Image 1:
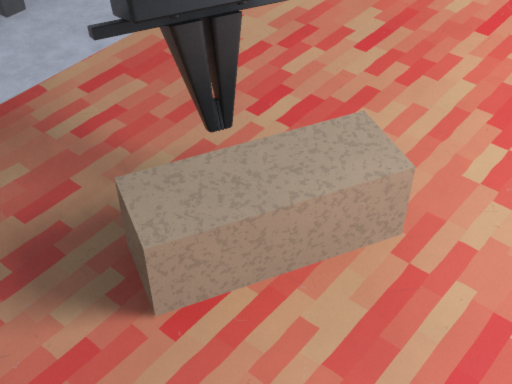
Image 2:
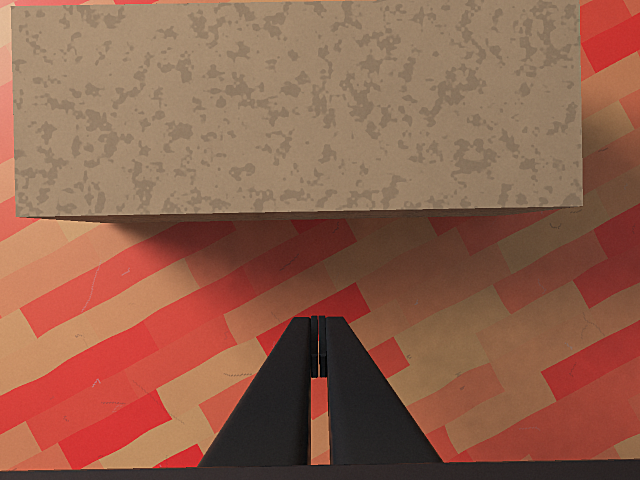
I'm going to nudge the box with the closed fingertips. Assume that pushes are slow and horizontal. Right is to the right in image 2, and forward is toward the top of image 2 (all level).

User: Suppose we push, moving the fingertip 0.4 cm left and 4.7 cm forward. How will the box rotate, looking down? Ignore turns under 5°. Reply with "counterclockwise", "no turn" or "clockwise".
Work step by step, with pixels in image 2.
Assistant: The push goes from [318, 325] to [301, 145].
In image 2, it goes mostly up.
The center of mass is at [301, 130]. Projected to the push's height, it's at [300, 119].
The push's line passes through the center of mass.
Pushing up, through the center of mass, slides it with almost no turn.
Answer: no turn
